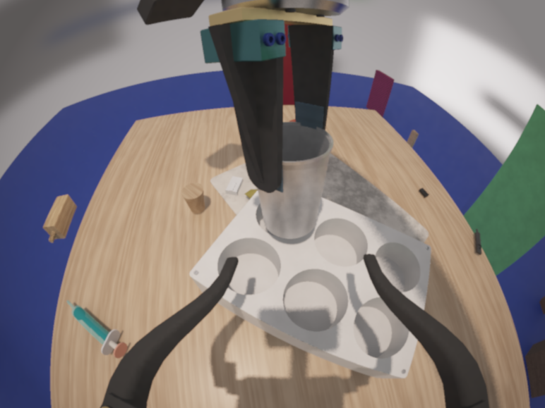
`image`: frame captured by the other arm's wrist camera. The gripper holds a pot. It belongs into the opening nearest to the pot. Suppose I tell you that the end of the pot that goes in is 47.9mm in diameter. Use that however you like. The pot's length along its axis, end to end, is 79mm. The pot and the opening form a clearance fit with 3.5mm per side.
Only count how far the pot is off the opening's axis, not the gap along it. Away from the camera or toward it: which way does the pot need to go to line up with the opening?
away
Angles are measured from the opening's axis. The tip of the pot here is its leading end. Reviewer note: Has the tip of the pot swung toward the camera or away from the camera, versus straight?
The tip has swung 4° toward the camera.
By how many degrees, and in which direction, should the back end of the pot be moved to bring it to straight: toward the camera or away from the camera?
4°, toward the camera
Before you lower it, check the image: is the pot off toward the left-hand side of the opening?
No
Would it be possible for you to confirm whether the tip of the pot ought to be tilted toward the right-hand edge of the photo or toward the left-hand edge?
It ought to be tilted toward the left-hand edge.
